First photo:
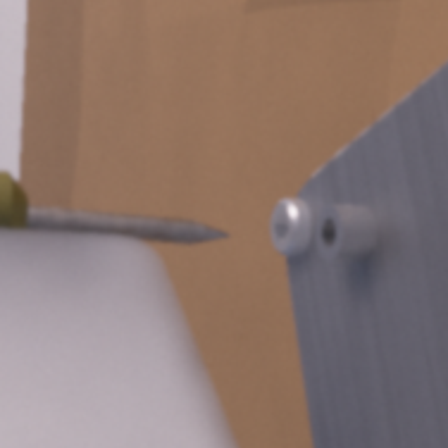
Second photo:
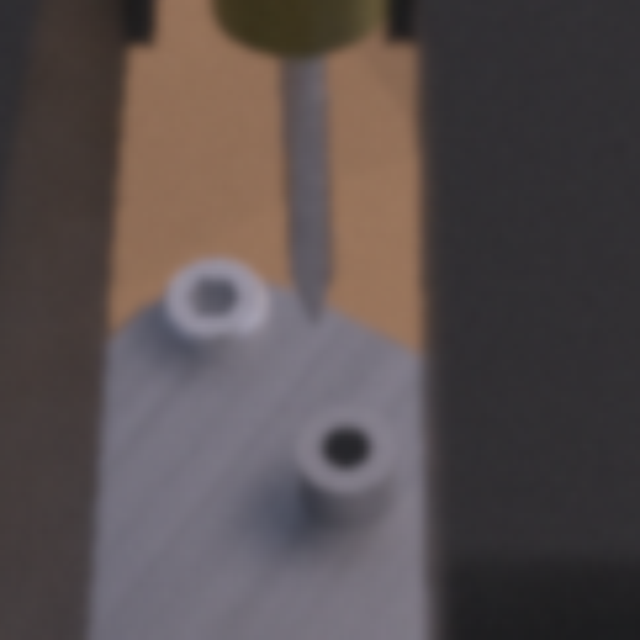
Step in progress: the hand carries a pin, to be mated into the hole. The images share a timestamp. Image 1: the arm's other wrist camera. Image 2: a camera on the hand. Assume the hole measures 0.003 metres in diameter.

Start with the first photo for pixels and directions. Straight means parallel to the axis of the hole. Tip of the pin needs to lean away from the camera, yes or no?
Yes
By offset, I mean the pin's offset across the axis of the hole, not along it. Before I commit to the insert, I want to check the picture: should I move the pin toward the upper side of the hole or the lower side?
Move it toward the upper side in the picture.
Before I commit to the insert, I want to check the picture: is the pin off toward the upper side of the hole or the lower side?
It's off toward the lower side in the picture.
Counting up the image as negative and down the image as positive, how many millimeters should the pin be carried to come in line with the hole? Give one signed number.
-0.7 mm
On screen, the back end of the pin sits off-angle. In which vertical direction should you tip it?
Down
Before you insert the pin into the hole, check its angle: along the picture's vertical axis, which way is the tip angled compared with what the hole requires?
Down
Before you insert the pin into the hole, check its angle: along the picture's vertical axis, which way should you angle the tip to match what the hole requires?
Up
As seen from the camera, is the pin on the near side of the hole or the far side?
far
